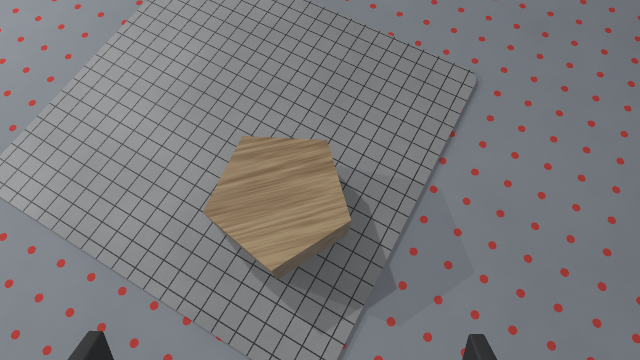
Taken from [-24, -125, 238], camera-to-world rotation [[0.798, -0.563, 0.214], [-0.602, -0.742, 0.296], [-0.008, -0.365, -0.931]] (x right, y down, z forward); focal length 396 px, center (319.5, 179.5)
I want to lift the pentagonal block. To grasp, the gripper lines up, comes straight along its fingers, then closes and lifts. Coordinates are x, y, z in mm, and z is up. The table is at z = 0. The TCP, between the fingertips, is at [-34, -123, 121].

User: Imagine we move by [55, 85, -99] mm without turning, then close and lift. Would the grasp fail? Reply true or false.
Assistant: false
